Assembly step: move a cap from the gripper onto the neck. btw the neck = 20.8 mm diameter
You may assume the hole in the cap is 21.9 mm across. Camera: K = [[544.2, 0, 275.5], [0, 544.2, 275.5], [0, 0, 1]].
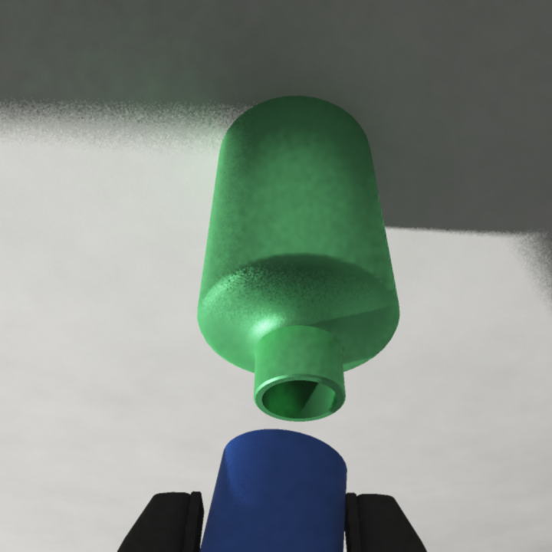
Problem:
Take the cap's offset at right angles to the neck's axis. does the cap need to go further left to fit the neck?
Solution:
no
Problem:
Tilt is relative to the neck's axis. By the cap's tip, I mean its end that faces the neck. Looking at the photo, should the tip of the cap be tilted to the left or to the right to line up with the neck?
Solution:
To the left.
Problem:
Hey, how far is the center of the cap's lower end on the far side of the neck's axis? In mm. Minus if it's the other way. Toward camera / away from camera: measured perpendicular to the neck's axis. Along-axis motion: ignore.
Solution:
-4
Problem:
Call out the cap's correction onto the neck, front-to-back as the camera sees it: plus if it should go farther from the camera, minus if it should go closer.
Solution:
+4 mm
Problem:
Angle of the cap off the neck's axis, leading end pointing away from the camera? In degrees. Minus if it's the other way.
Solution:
6
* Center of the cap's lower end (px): (284, 464)
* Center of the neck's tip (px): (299, 400)
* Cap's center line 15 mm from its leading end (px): (273, 540)
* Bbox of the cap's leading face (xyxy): [223, 427, 346, 495]
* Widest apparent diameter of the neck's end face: 88 px
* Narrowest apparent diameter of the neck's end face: 45 px
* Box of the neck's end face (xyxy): [255, 376, 343, 421]
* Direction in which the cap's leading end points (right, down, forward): [0.14, -0.65, 0.75]
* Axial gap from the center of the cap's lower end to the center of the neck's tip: 17 mm
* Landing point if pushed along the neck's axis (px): (284, 391)
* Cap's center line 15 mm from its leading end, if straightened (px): (284, 544)
